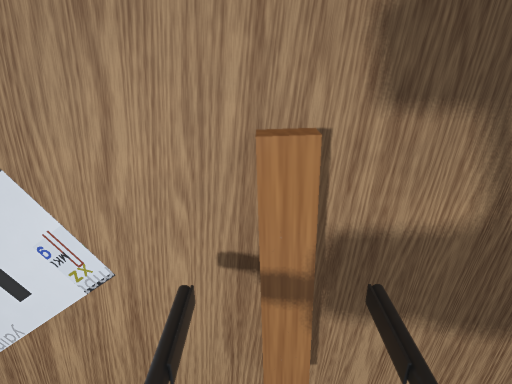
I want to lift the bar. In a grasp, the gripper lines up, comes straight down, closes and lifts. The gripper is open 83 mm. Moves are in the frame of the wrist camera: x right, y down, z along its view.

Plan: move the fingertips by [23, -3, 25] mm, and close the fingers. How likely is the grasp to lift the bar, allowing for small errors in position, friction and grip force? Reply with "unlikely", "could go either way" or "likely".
likely
